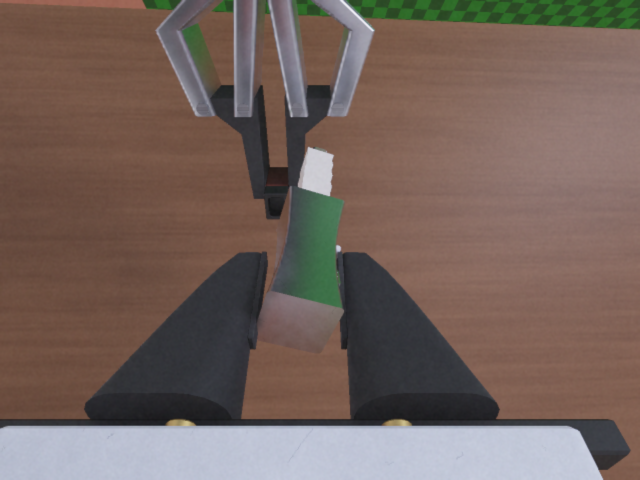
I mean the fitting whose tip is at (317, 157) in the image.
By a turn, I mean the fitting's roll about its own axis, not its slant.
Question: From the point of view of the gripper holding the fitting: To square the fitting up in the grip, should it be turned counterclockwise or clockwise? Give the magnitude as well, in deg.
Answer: Counterclockwise, 17 degrees
